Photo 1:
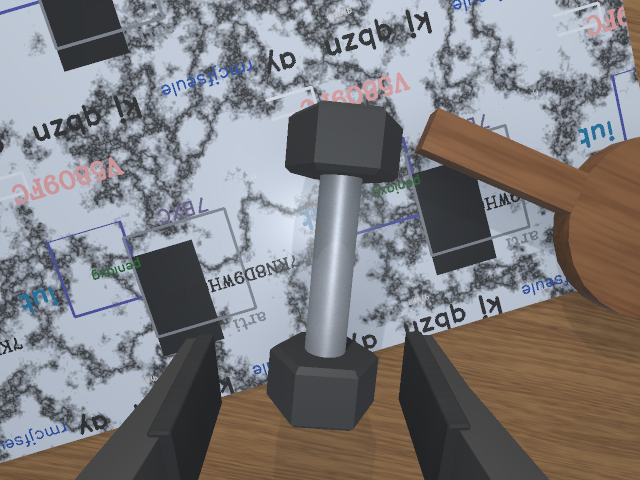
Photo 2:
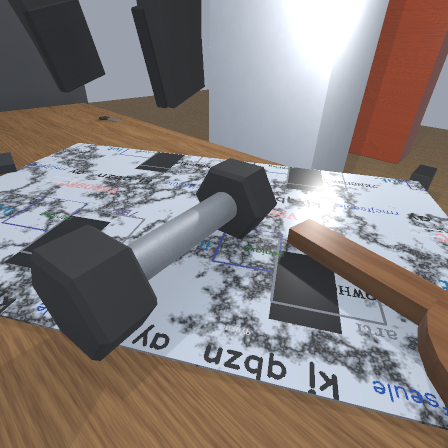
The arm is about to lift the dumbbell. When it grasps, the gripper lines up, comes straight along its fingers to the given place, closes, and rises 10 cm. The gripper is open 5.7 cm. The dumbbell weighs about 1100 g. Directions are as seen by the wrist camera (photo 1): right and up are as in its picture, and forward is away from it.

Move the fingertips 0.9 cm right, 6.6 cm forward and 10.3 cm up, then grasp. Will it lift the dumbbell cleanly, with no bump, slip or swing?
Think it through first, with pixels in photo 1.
Open fingertips: [276, 115] and [388, 116]
Their height above the table: 4.4 cm
Way in: a finger hits the dumbbell at [389, 142].
Answer: No.
